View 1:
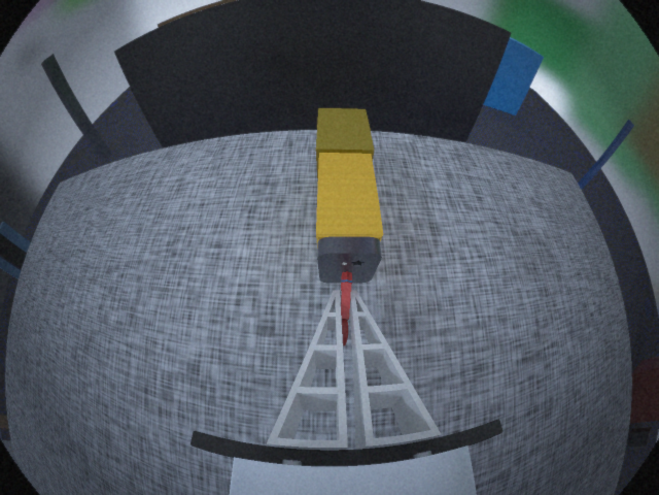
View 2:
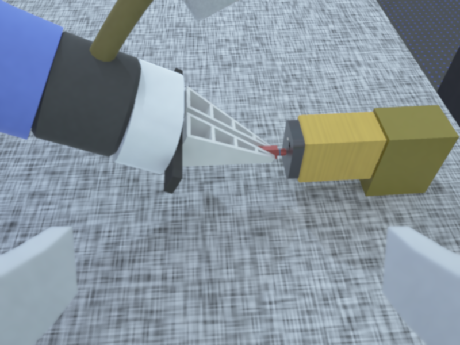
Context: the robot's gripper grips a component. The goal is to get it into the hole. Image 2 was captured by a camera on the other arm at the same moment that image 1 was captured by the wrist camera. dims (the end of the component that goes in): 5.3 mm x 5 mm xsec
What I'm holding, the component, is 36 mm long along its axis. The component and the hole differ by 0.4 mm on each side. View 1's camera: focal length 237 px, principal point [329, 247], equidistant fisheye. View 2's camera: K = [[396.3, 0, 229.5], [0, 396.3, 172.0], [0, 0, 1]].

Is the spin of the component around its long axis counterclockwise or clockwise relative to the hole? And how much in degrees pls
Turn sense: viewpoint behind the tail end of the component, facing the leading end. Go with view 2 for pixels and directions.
Hard to tell from this view: somewhere between 17° clockwise and 13° counterclockwise. A closer look or another angle would help.
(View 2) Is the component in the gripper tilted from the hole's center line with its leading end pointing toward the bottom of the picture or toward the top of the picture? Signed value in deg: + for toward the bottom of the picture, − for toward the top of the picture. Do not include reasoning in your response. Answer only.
0
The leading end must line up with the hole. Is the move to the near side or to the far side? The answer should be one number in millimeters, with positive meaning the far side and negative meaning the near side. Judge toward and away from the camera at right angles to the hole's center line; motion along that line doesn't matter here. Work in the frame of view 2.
-11
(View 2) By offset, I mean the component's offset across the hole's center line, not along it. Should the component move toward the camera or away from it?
toward
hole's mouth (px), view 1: [357, 263]
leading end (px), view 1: [347, 272]
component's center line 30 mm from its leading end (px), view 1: [343, 333]
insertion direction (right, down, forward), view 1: [0.00, -0.89, 0.46]
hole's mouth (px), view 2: [289, 145]
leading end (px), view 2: [286, 151]
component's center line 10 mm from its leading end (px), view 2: [272, 152]
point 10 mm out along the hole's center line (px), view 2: [275, 145]
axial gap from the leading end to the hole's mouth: 0 mm
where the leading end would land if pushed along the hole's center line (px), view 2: [286, 151]
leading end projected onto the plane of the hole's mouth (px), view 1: [347, 271]
